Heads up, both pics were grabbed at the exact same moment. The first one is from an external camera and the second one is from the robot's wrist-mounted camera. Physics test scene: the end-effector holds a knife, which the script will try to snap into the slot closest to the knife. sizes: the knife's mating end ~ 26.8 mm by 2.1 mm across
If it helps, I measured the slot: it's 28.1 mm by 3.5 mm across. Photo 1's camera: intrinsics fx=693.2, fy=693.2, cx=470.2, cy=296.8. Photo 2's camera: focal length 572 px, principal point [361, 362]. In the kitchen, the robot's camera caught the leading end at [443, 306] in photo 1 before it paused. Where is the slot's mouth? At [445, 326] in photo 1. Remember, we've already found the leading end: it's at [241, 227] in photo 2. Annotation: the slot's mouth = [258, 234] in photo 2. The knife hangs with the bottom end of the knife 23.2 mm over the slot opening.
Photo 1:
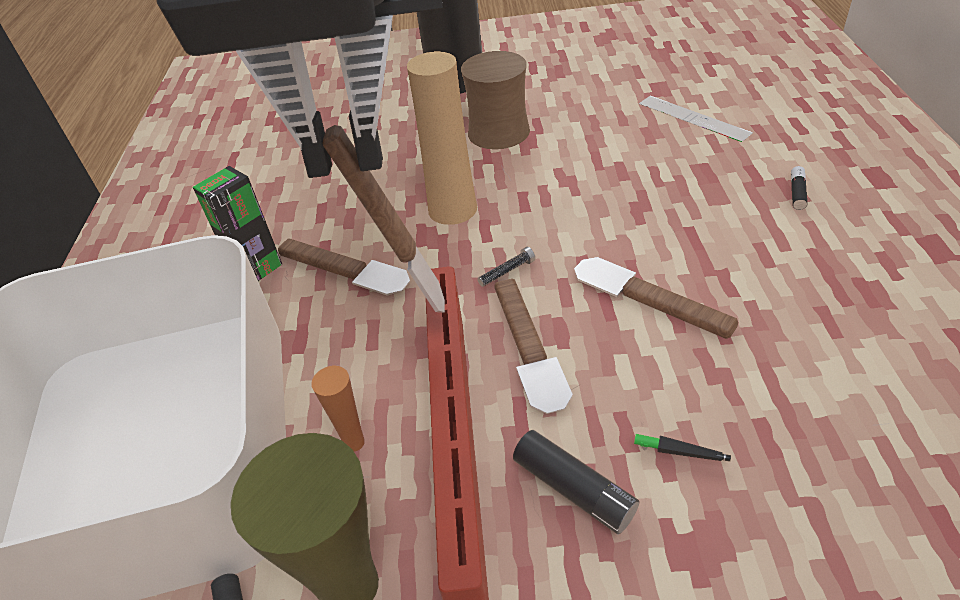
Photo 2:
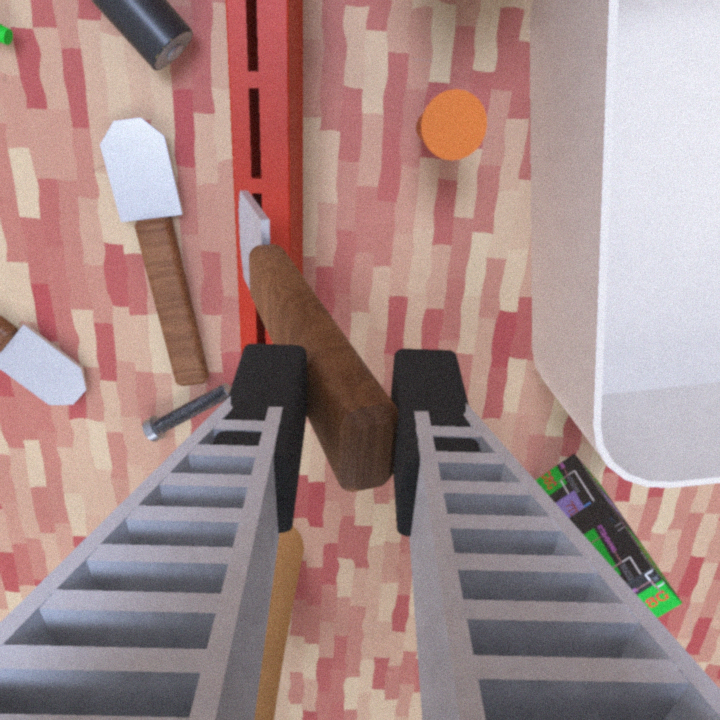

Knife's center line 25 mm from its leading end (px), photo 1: [422, 274]
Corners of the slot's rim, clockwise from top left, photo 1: [441, 310], [447, 309], [450, 344], [444, 344]
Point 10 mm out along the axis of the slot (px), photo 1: [443, 315]
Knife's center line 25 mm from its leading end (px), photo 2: [255, 253]
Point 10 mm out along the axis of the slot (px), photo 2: [253, 239]
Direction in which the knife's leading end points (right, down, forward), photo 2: [-0.34, -0.48, 0.81]
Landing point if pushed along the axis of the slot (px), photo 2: [253, 217]
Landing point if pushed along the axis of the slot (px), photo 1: [448, 333]

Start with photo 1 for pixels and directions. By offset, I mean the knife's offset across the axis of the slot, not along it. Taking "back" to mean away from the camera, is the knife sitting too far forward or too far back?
too far forward

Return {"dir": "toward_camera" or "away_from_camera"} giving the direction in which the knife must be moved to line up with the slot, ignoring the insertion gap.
{"dir": "away_from_camera"}

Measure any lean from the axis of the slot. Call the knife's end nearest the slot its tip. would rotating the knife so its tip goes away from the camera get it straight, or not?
yes

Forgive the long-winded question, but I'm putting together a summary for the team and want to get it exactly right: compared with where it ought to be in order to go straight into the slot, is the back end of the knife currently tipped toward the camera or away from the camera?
Away

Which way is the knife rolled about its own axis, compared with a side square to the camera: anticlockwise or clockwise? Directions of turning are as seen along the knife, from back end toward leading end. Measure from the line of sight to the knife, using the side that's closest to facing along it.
Clockwise

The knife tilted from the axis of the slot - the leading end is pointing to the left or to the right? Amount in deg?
Right, 19°

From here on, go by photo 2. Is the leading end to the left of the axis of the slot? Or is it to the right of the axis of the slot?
Left
